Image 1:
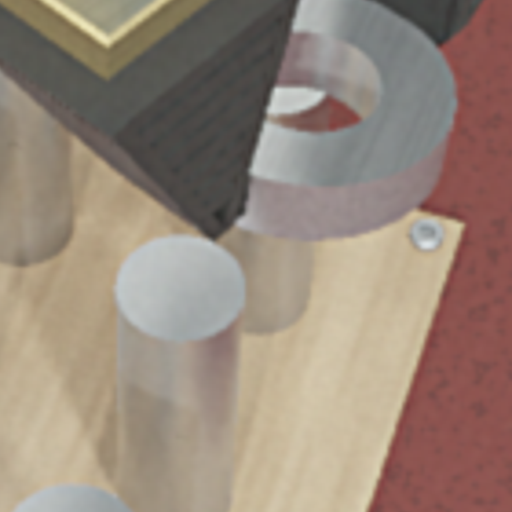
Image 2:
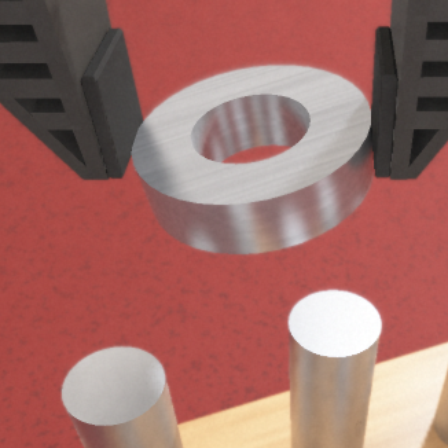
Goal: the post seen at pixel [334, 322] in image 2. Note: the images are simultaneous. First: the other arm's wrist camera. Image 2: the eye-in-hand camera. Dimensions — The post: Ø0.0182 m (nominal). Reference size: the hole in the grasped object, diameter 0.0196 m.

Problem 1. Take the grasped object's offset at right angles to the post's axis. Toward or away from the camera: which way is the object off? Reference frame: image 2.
Away from the camera
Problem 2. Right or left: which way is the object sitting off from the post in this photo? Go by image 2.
left
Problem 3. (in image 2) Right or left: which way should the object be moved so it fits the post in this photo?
right
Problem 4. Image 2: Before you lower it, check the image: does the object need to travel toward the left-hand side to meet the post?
No
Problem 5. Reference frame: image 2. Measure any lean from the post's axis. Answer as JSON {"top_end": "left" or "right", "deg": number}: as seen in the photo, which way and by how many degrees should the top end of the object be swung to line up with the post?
{"top_end": "right", "deg": 8}
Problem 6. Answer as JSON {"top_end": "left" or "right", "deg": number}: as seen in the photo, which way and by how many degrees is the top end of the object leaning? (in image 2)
{"top_end": "left", "deg": 8}
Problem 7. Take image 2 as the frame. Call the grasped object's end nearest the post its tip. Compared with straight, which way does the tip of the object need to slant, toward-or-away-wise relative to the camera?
Toward the camera
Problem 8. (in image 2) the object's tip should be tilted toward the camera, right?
yes
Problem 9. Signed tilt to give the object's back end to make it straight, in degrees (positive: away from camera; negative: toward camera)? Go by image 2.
+2°
